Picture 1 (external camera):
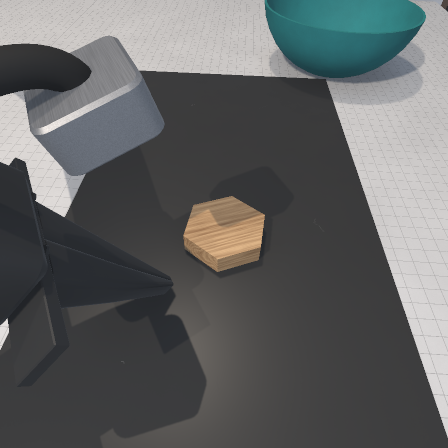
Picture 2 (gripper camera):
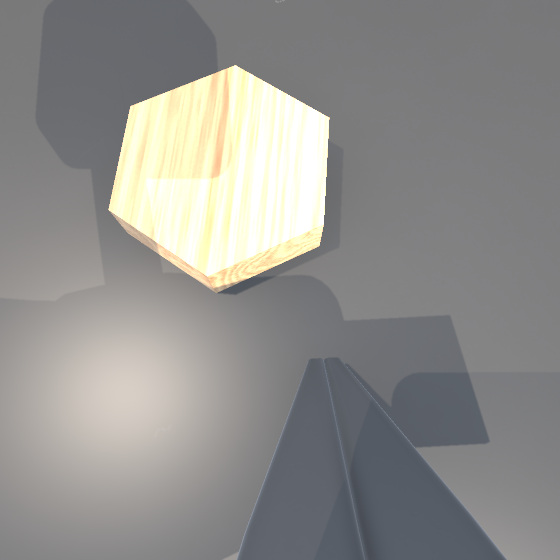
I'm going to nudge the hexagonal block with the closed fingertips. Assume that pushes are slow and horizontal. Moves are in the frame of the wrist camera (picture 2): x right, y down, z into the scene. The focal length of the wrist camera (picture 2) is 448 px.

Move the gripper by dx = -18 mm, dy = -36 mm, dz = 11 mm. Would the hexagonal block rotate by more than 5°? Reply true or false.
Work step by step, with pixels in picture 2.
The push goes from [323, 371] to [251, 230].
In picture 2, it goes mostly up.
The center of mass is at [225, 176]. Projected to the push's height, it's at [227, 181].
The push's line passes through the center of mass.
Pushing up, through the center of mass, slides it with almost no turn.
Answer: false

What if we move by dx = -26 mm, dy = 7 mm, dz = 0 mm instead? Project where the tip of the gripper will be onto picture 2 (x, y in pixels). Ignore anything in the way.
[218, 398]
